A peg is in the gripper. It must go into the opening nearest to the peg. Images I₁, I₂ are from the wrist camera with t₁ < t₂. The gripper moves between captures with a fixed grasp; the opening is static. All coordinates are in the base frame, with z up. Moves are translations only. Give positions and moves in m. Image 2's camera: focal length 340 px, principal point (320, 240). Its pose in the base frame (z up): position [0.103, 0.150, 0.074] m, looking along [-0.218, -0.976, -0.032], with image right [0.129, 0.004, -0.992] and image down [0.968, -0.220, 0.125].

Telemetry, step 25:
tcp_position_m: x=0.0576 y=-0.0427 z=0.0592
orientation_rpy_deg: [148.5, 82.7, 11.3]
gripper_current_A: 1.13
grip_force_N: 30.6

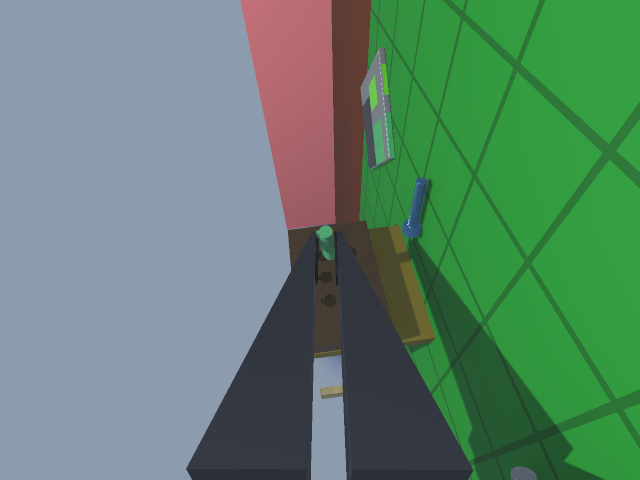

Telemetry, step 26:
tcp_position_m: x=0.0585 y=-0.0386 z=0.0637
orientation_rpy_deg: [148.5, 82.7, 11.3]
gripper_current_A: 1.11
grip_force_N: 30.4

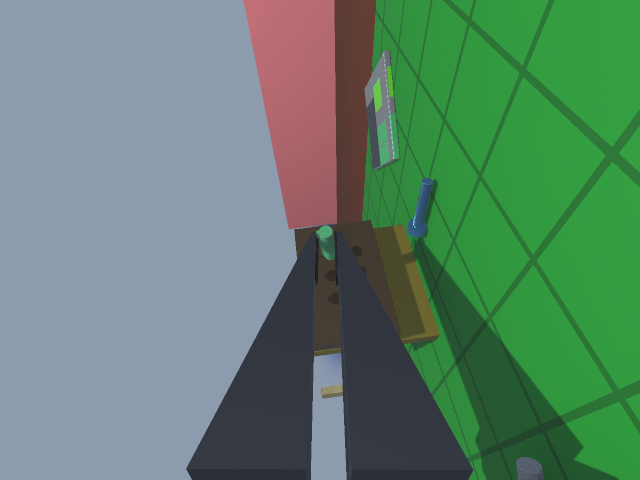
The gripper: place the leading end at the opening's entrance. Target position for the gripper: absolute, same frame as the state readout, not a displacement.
x=0.0690 y=-0.0603 z=0.0630

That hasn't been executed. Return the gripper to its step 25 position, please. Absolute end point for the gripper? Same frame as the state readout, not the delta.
x=0.0576 y=-0.0427 z=0.0592

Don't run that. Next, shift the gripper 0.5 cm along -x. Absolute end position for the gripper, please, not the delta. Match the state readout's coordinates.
x=0.0535 y=-0.0386 z=0.0637
